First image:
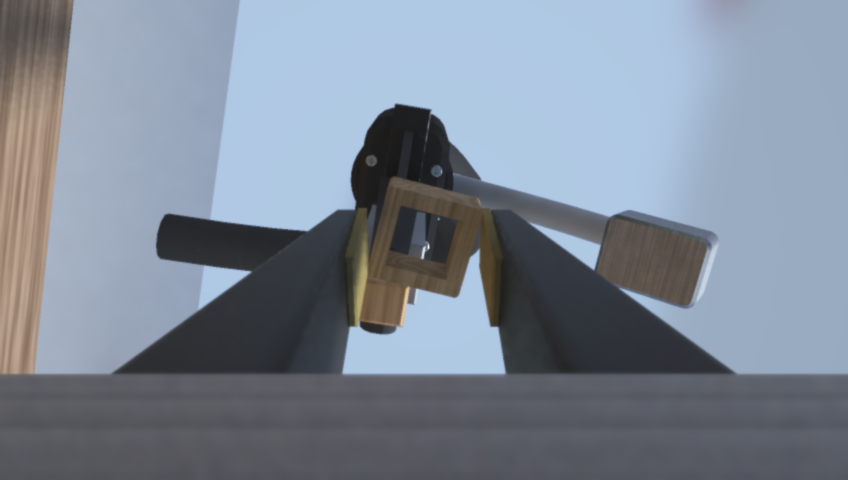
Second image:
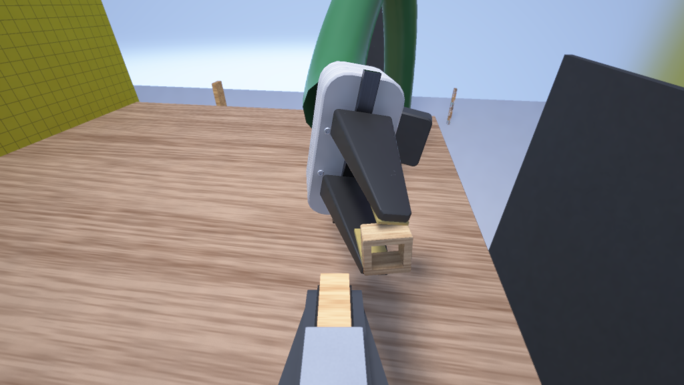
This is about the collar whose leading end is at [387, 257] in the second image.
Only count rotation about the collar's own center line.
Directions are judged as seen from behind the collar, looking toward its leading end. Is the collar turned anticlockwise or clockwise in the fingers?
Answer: Clockwise

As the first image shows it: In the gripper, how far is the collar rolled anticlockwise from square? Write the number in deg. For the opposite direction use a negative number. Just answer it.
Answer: -15

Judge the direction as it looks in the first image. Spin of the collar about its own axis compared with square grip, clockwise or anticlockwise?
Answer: Clockwise

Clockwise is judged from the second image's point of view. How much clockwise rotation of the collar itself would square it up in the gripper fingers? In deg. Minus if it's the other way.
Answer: 15
